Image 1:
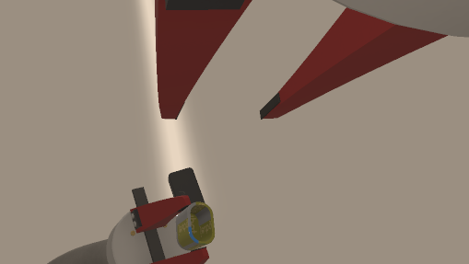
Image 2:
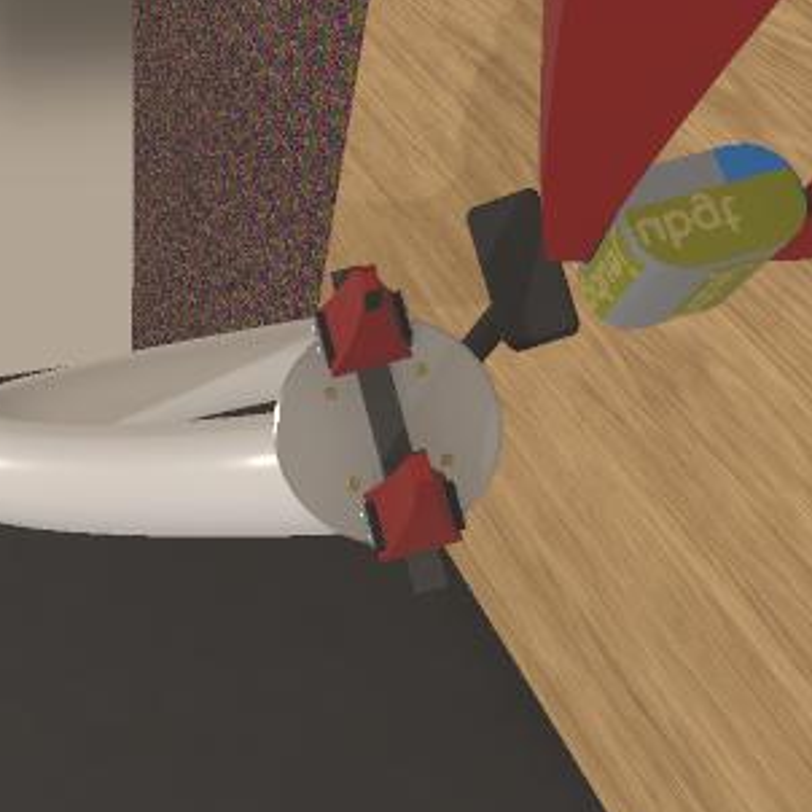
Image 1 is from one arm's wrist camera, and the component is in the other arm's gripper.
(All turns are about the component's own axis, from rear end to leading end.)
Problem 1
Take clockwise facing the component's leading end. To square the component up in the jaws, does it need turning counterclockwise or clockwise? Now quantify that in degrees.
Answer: counterclockwise, 16.9 deg
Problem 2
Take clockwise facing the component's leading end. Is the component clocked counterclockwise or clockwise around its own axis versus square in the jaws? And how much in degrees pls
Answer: clockwise, 16.9 deg
